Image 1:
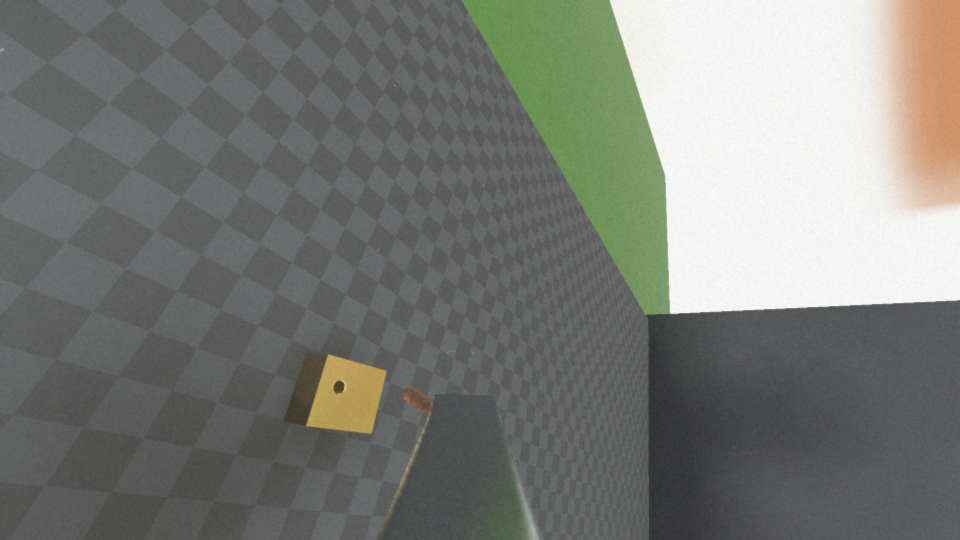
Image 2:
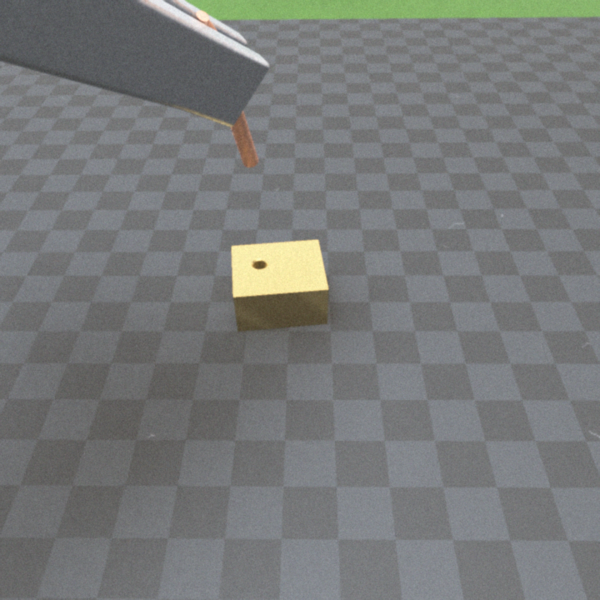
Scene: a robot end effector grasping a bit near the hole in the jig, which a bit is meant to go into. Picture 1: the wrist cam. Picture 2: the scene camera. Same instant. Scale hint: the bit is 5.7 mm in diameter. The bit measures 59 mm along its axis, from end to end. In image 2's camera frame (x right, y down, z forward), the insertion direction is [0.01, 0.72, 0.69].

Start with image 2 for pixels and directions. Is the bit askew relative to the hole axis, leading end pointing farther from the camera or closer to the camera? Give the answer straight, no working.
farther
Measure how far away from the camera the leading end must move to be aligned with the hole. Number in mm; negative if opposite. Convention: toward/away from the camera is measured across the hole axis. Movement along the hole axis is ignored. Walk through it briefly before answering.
Image 2: leading end at (251, 162), hole at (259, 263)
Image 1: leading end at (407, 392), hole at (339, 387)
Let g be the gap along the axis, d the offset away from image 2's camera, and s the offset to the right in image 2
s ≈ -0.2 mm
In image 2 it looks 36.6 mm out along the axis: 0.77 g + 0.64 d = 36.6
In image 1 it looks -0.7 mm across the axis (down is positive): -1.0 d + 0.09 s = -0.7
Solving: g = 47.0 mm, d = 0.7 mm
So: -0.7
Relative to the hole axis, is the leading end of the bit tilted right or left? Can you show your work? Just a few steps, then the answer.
Leading end at (251, 162)
50 mm back along its center line: (212, 44)
If it were straight, that would be at (239, 15)
The difference has a component of 28.9 px left
At about 3.43 px/mm, that's 28.9 / 3.43 = 8.4 mm
Its rear end leans asin(8.4 / 50) = 10° that way, so its leading end points right
So: right
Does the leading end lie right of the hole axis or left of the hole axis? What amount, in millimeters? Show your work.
Leading end at (251, 162), hole at (259, 263)
Gap along the axis ≈ 47.3 mm
Pushed straight in, it lands at (259, 262)
Its miss has a component of 0.6 px left
Scale that way ≈ 2.41 px/mm
Offset = 0.6 / 2.41 = 0.2 mm
So: 0.2 mm left
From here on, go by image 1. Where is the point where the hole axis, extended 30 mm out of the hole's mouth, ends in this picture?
(380, 391)
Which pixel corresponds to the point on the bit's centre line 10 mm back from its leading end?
(419, 400)
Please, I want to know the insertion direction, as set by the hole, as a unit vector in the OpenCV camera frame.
[-0.81, 0.12, 0.57]
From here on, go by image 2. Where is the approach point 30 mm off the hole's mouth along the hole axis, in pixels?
(255, 203)
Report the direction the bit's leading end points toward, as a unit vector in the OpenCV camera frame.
[0.15, 0.47, 0.87]
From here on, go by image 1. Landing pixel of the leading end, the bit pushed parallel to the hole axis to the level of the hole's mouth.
(339, 385)
